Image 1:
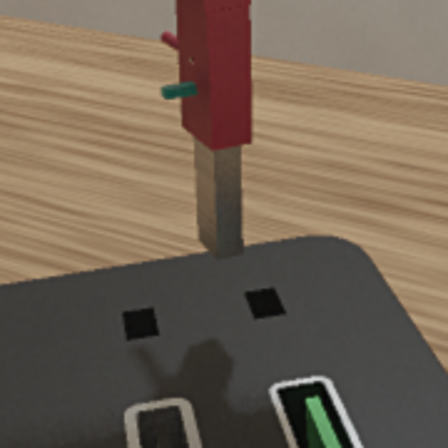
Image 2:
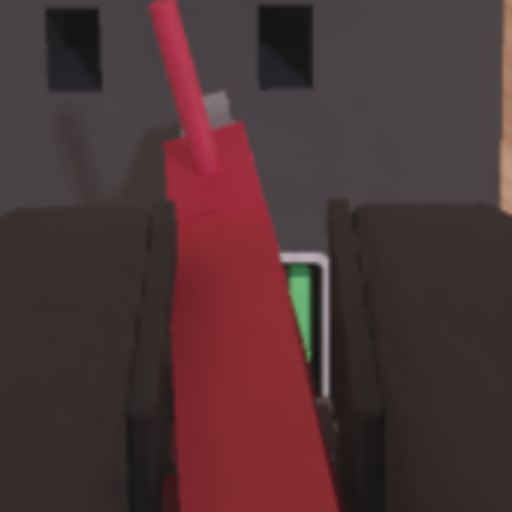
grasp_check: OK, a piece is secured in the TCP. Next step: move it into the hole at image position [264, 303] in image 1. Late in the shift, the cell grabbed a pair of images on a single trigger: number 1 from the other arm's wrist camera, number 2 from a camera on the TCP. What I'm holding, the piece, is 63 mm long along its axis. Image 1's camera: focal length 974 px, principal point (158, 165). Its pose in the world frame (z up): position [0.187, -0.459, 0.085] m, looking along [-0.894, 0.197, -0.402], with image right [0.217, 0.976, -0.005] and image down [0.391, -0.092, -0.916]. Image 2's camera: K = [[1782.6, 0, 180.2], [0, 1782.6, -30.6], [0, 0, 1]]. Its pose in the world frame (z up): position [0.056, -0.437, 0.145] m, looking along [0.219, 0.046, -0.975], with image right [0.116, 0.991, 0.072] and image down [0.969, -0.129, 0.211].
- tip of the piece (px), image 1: (220, 247)
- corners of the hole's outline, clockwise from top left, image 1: (243, 292), (274, 287), (286, 314), (254, 319)
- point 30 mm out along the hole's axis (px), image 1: (246, 70)
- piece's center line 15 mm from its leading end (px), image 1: (216, 123)
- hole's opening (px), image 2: (285, 47)
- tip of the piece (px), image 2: (211, 134)
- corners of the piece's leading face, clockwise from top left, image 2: (177, 102), (224, 89), (245, 167), (199, 179)
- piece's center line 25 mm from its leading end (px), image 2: (232, 262)
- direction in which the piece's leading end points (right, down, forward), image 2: [-0.03, -0.18, 0.98]
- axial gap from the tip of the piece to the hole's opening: 0.0104 m
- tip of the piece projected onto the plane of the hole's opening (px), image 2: (214, 91)
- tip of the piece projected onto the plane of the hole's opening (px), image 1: (227, 324)
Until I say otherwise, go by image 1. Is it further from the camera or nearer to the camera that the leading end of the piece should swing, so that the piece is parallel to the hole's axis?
further
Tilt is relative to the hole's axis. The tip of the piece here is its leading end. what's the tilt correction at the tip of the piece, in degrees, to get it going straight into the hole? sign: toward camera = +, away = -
-2°
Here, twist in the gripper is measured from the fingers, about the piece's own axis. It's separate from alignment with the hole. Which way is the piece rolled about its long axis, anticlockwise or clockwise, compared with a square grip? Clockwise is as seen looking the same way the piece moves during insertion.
anticlockwise
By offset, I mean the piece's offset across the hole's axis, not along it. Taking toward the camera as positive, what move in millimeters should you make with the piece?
-4.0 mm
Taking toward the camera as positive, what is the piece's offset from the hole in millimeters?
4.0 mm
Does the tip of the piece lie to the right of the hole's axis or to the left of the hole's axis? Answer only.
left
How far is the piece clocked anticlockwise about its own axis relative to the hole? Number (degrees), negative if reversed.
14
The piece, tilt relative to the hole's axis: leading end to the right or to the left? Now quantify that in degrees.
3 degrees left
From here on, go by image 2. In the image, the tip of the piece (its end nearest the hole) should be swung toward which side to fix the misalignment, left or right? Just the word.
right
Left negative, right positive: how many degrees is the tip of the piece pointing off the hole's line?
-3°
